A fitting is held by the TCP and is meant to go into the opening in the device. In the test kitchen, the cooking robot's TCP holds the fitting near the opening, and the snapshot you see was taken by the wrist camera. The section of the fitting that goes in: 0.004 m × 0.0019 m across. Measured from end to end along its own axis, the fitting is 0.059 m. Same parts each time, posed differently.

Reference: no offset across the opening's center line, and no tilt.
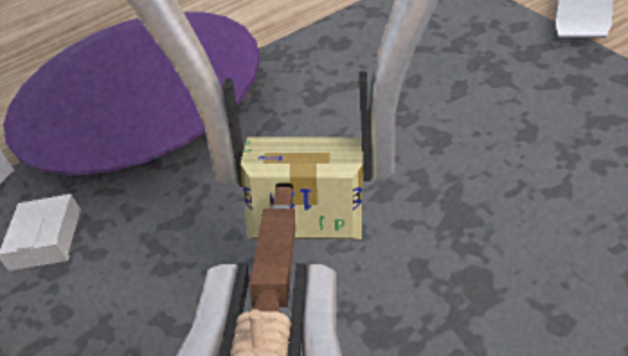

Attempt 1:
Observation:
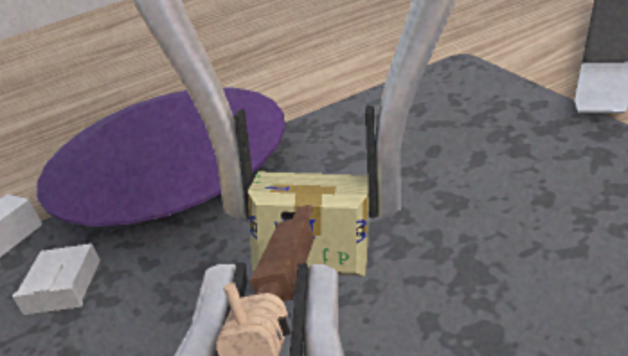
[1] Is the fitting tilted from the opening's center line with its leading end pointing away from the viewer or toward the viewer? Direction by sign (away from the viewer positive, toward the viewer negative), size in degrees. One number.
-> -1
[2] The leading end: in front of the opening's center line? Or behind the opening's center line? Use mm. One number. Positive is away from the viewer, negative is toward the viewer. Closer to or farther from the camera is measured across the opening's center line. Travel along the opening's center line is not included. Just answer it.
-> -3.2
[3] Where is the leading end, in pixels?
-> (305, 208)
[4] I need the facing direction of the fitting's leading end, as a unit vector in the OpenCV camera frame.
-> [0.15, -0.39, 0.91]
